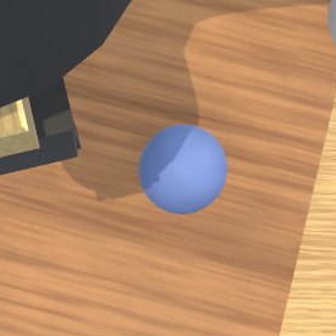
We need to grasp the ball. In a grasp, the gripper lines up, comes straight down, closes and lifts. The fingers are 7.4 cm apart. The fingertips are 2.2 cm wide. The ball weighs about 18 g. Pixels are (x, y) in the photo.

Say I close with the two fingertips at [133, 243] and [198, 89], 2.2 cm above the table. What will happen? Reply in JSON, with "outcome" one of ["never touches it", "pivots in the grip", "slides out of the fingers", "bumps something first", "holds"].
{"outcome": "holds"}
